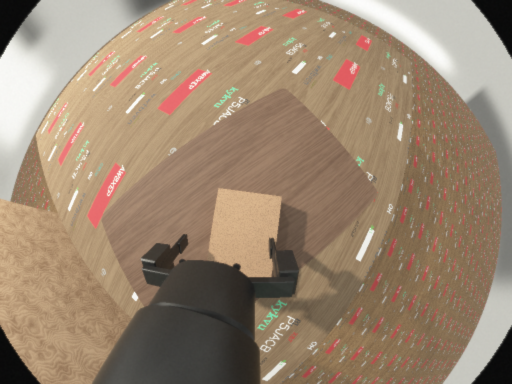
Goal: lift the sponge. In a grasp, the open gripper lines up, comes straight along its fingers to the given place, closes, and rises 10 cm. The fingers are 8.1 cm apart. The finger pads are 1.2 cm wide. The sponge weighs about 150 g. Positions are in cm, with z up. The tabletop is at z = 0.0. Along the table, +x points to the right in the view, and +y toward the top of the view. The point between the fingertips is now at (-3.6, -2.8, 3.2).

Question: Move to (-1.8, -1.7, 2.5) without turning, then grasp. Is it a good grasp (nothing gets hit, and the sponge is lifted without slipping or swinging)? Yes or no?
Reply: Yes

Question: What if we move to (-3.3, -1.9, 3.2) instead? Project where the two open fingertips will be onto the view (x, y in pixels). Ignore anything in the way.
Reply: (190, 230) and (271, 233)

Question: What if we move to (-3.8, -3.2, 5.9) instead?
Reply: (174, 244) and (267, 250)

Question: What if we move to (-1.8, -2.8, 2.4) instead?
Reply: (206, 239) and (285, 241)

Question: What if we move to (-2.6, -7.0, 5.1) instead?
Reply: (190, 285) and (281, 290)
